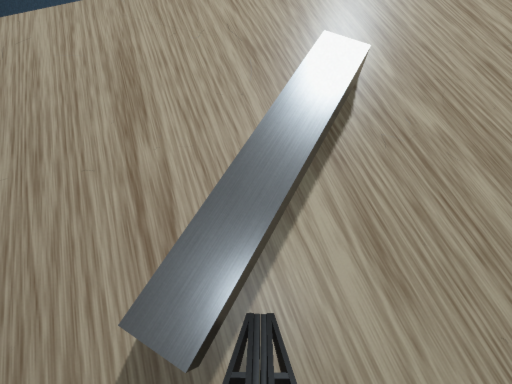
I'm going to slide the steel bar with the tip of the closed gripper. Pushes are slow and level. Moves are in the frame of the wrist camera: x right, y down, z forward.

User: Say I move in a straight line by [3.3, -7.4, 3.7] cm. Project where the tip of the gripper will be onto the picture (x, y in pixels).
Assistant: [321, 148]

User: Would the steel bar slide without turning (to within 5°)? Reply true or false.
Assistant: true
